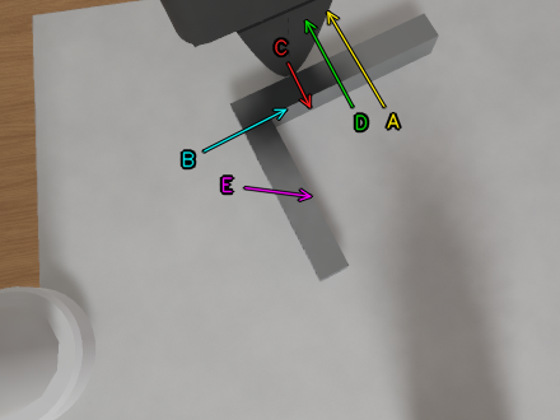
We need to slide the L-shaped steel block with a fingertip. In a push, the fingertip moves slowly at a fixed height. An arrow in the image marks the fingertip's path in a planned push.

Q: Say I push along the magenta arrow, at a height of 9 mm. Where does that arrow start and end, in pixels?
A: From (245, 187) to (310, 196)

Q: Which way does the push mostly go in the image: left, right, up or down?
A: right

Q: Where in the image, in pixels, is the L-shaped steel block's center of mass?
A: (319, 126)

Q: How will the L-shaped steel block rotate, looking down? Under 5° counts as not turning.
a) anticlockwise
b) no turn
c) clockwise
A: a
